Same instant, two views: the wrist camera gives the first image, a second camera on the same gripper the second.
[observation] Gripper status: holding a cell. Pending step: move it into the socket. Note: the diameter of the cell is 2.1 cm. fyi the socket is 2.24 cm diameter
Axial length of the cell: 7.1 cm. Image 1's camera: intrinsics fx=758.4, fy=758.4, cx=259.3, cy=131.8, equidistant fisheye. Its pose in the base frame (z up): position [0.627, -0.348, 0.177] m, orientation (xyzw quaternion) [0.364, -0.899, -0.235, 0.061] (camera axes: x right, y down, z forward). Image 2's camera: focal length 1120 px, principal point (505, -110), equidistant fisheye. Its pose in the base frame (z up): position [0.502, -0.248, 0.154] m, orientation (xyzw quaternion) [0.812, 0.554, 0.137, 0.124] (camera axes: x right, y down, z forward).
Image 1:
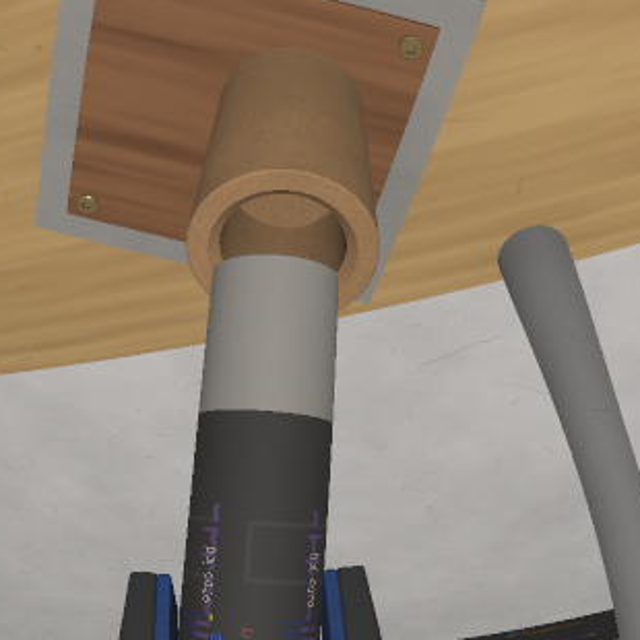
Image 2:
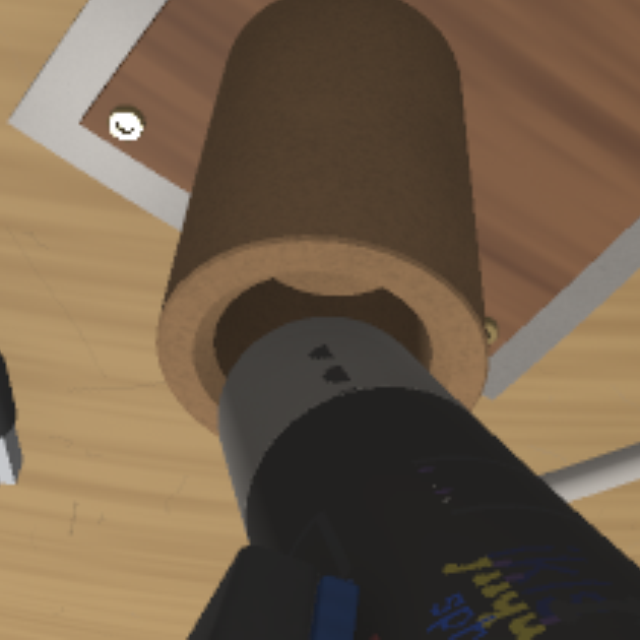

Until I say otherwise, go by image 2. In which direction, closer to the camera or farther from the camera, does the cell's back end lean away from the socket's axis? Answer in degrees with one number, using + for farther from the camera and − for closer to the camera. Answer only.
-30.3

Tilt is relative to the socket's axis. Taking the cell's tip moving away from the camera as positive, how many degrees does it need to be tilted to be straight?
-30.3°

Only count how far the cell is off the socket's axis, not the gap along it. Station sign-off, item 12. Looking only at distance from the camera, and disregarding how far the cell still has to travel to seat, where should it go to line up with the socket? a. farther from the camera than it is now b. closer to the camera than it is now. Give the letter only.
b

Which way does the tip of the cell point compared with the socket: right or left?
Left

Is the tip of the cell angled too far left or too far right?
Too far left
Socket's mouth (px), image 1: (282, 253)
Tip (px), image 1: (275, 275)
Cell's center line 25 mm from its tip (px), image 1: (265, 423)
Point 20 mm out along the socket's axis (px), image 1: (277, 332)
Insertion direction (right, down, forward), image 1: [0.06, -0.47, 0.88]
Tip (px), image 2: (325, 417)
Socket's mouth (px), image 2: (321, 366)
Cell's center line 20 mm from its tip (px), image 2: (369, 491)
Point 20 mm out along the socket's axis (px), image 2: (312, 521)
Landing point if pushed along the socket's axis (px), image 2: (328, 371)
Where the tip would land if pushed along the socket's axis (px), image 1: (277, 251)

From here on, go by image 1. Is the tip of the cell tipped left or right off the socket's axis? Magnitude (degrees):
0.2 degrees right
